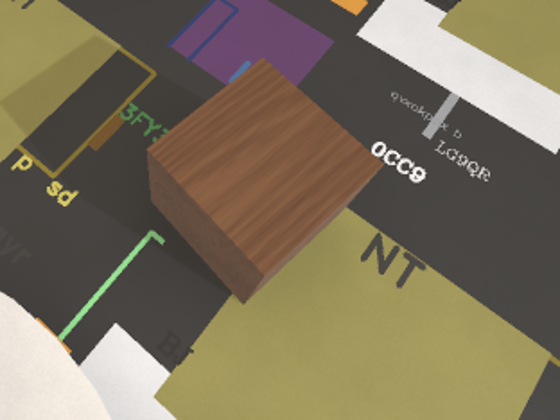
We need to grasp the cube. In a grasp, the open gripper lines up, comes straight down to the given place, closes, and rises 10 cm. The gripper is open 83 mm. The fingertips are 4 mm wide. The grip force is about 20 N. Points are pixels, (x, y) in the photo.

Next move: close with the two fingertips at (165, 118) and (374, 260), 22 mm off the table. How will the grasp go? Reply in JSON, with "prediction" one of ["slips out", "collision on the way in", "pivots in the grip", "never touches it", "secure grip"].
{"prediction": "secure grip"}
